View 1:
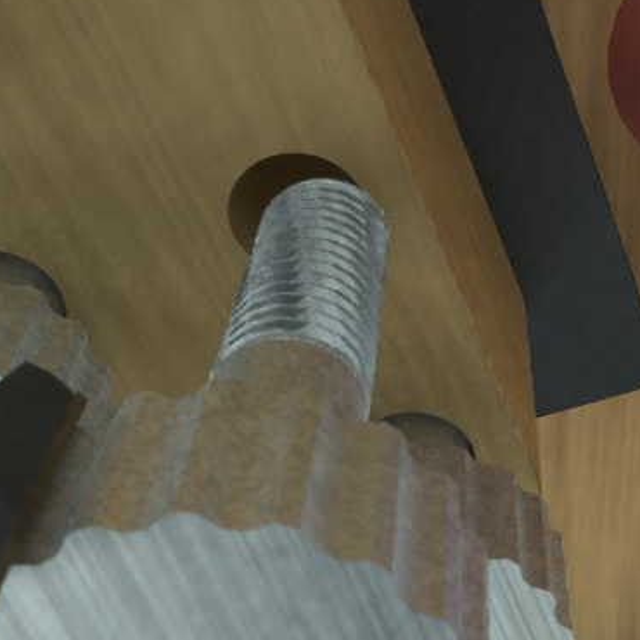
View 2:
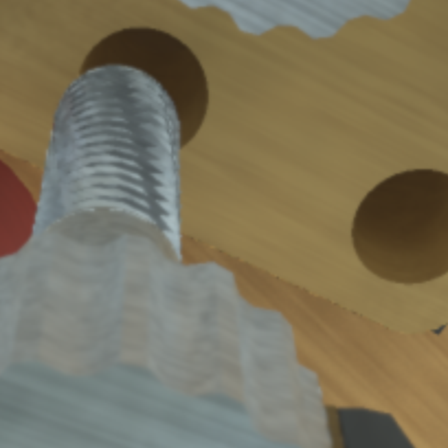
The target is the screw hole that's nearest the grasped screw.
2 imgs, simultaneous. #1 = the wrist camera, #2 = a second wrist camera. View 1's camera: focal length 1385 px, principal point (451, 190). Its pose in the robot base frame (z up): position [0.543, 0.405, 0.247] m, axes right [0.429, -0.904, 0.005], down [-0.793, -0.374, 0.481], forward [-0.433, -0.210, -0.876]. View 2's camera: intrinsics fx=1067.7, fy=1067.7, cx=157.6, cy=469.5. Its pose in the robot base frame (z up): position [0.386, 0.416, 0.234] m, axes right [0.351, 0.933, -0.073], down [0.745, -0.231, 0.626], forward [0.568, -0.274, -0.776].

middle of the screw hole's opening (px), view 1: (297, 214)
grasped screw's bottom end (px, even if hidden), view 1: (325, 235)
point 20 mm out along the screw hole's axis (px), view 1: (284, 285)
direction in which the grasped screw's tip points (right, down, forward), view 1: [0.02, -0.41, 0.91]
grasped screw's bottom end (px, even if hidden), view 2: (116, 123)
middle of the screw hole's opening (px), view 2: (142, 95)
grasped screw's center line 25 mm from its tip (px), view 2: (110, 196)
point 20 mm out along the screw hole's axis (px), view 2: (130, 144)
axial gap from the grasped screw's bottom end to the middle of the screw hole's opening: 5 mm
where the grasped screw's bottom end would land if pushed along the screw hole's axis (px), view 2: (119, 112)
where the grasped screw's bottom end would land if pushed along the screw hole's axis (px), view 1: (328, 218)
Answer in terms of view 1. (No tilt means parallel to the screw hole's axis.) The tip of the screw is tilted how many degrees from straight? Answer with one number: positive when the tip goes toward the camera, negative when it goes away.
-4°
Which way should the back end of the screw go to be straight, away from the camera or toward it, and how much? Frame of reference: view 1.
Away from the camera, 4 degrees.
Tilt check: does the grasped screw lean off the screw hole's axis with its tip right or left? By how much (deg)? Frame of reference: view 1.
2 deg right
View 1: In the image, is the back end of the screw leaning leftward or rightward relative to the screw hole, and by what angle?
Leftward, 2°
